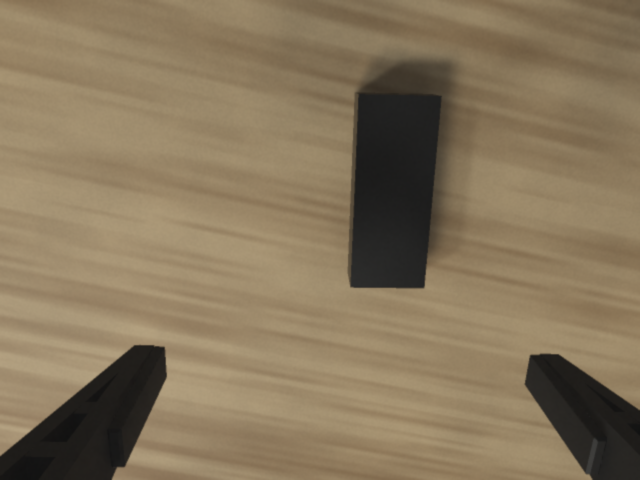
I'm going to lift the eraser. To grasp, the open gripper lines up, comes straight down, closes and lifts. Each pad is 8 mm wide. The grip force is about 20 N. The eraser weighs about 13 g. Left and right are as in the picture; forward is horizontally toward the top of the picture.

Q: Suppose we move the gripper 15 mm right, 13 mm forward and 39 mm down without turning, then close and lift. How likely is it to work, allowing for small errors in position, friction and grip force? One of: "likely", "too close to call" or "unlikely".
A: unlikely

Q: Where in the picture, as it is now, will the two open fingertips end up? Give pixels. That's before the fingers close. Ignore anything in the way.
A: (255, 244) and (530, 252)

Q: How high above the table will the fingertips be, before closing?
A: 19 mm

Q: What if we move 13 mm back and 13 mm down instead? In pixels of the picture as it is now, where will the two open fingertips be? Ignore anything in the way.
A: (185, 380) and (499, 387)

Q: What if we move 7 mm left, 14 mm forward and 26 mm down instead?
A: (161, 259) and (466, 267)

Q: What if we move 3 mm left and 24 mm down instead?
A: (180, 311) and (479, 318)

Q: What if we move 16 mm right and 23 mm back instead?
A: (247, 448) and (583, 454)

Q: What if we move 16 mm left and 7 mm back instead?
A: (96, 389) and (451, 396)

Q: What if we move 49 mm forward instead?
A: (142, 127) and (558, 141)
